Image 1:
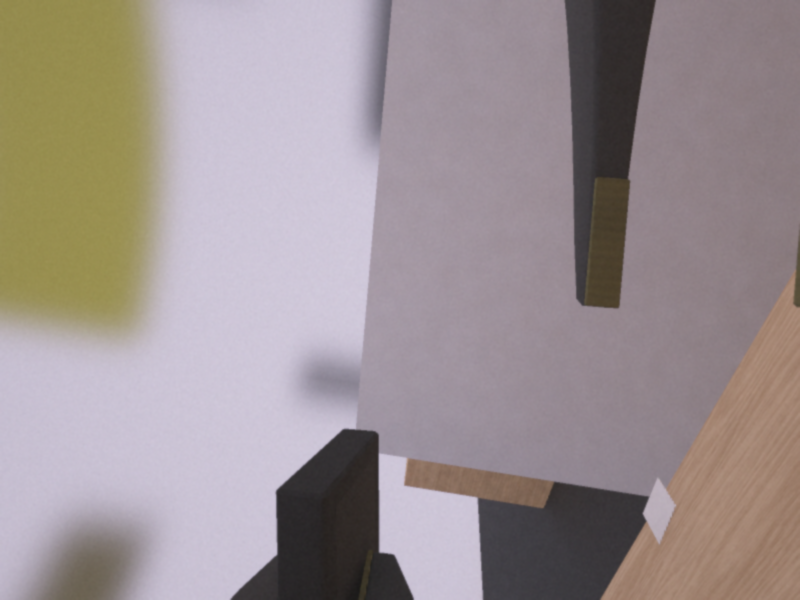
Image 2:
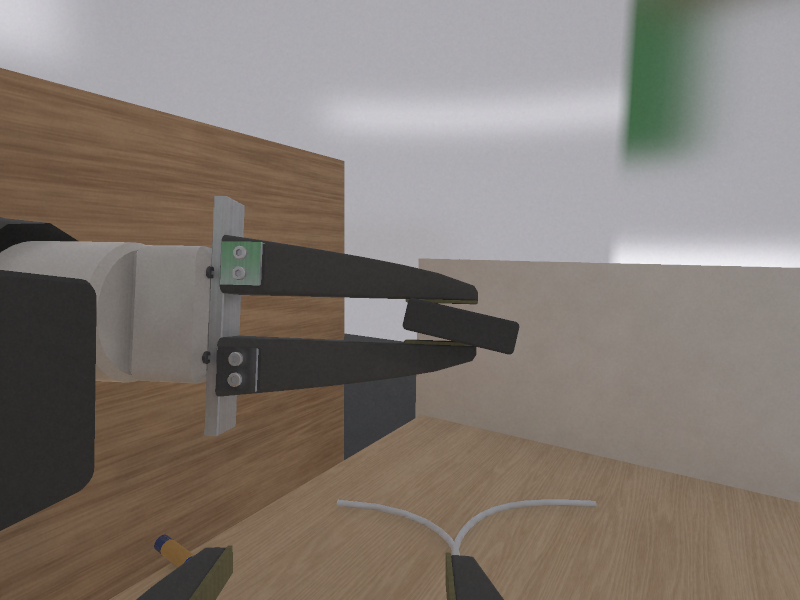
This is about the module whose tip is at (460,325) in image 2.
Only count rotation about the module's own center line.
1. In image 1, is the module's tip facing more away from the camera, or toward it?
toward
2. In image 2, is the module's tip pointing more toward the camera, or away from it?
toward
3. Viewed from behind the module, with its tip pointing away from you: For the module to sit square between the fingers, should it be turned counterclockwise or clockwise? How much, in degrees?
11° clockwise
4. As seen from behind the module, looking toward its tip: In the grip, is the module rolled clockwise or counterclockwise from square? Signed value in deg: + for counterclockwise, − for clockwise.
+11
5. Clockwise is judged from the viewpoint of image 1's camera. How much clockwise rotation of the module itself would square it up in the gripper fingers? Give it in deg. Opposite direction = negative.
-11
